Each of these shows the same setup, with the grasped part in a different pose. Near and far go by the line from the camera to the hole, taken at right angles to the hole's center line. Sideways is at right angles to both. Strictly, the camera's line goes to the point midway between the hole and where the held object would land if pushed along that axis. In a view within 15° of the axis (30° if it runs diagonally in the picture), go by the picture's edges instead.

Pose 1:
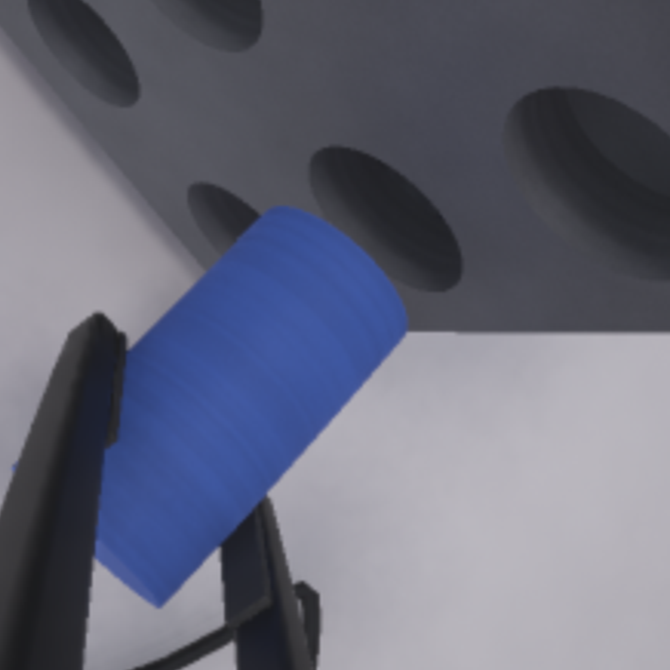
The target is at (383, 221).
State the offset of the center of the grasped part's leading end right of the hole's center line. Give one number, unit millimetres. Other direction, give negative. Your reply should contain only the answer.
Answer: 0.0
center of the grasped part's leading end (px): (332, 277)
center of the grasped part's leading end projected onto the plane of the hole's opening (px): (383, 221)
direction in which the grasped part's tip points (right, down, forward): [0.67, -0.65, 0.36]

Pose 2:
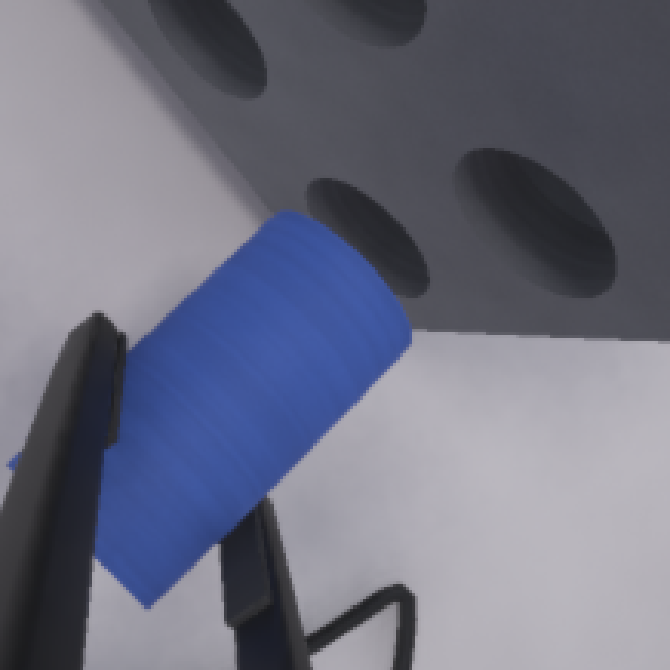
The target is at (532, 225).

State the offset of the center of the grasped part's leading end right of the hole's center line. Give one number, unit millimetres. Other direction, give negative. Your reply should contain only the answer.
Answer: -17.7
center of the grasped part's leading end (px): (340, 282)
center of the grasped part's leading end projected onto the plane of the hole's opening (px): (441, 175)
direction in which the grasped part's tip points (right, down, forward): [0.71, -0.65, 0.29]

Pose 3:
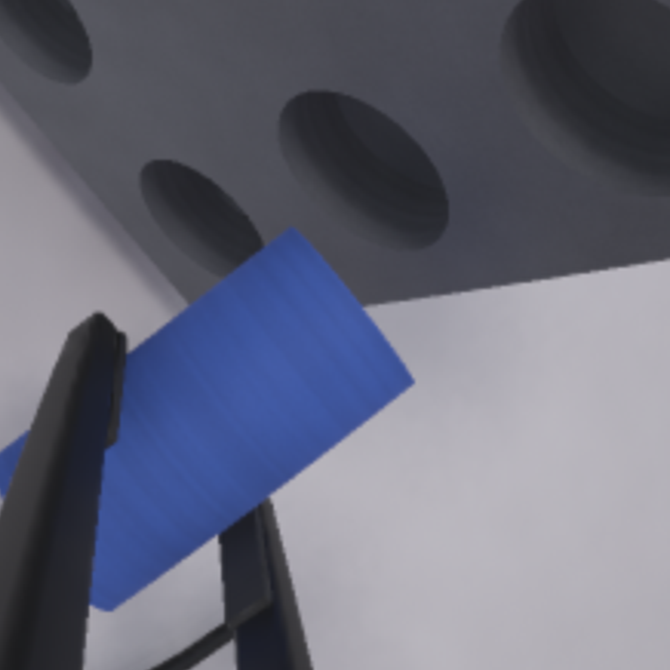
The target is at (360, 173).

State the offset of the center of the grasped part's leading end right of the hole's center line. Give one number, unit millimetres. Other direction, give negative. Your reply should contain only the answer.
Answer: 12.6
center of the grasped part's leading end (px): (352, 305)
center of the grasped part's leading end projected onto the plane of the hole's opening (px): (414, 228)
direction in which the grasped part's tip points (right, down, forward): [0.79, -0.62, 0.00]

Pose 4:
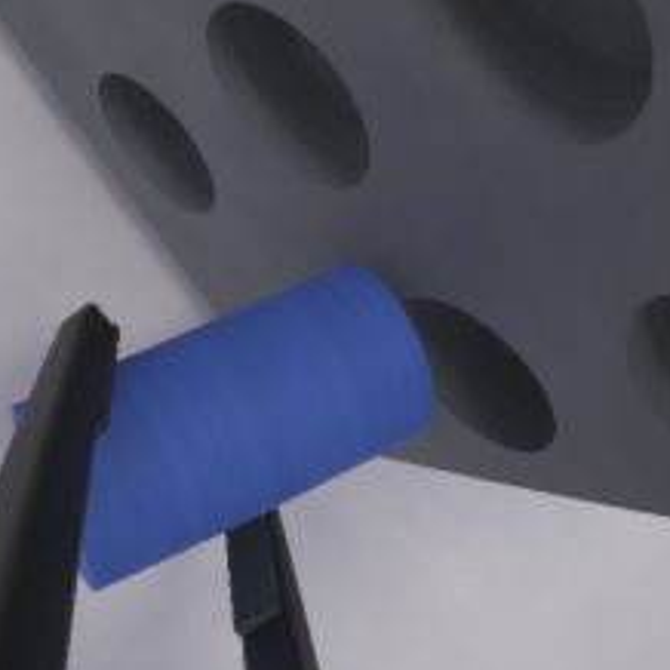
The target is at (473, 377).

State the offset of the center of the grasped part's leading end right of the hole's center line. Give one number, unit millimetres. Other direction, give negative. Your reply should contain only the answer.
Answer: -14.4
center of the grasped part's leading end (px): (379, 350)
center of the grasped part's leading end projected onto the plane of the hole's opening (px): (397, 331)
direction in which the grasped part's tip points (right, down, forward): [0.88, -0.35, 0.31]

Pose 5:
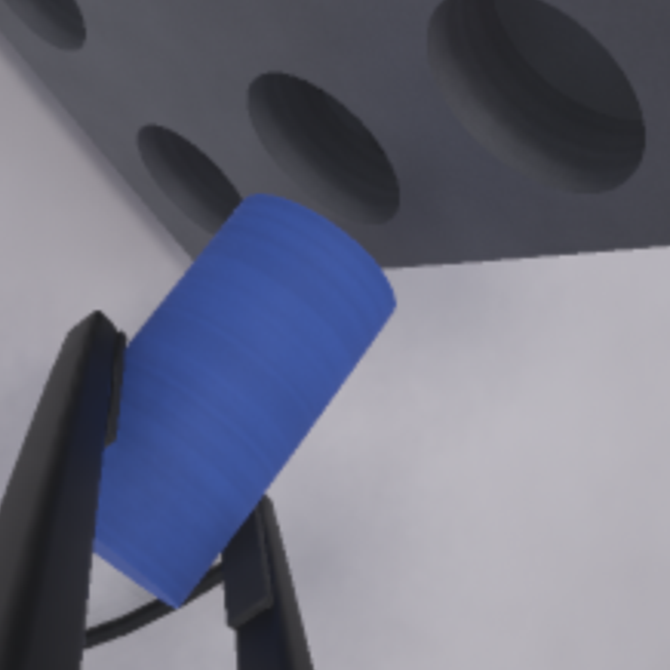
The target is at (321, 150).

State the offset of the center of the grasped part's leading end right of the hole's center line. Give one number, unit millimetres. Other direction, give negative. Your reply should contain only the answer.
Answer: 12.1
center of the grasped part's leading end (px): (316, 259)
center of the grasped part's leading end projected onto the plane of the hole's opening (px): (367, 204)
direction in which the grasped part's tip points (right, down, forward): [0.59, -0.72, 0.35]

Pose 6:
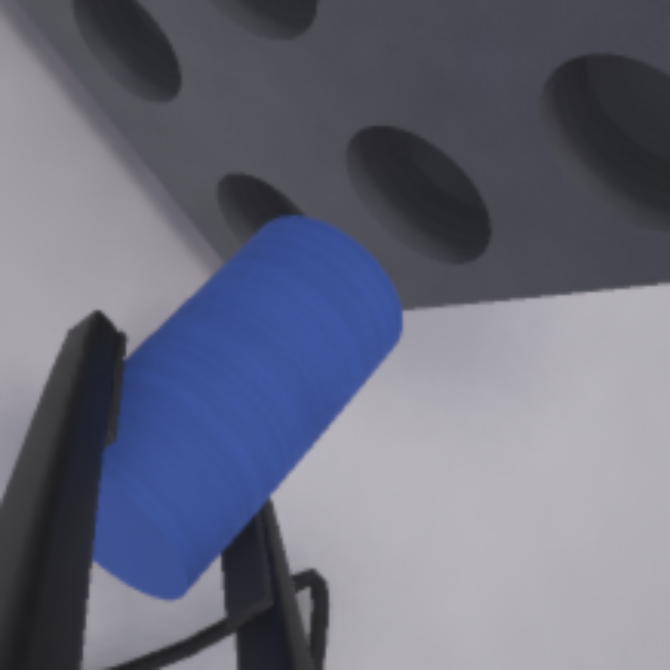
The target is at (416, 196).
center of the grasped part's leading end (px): (325, 290)
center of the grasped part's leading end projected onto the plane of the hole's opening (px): (418, 188)
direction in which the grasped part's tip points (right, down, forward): [0.61, -0.55, 0.58]

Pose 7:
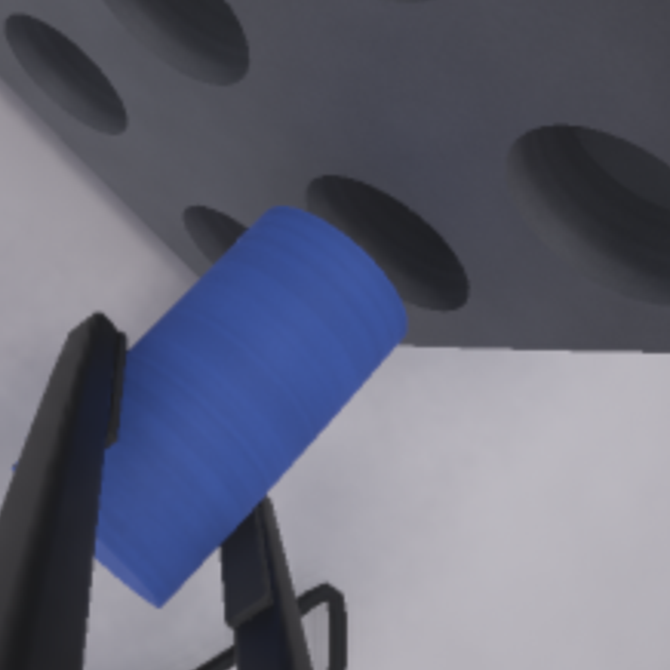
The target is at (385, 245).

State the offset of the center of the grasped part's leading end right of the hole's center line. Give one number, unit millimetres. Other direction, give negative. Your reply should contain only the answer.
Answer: -3.9
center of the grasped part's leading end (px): (332, 277)
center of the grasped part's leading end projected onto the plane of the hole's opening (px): (365, 234)
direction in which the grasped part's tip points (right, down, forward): [0.67, -0.65, 0.36]

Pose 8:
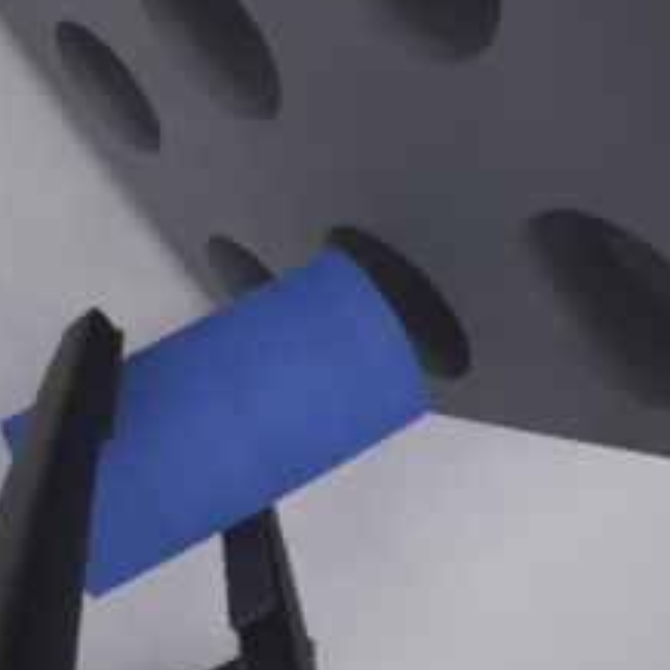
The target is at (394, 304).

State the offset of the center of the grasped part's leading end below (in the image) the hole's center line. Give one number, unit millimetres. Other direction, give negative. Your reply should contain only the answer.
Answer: 1.2
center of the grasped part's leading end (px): (374, 334)
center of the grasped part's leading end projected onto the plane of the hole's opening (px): (404, 305)
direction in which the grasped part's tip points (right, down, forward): [0.88, -0.45, 0.18]
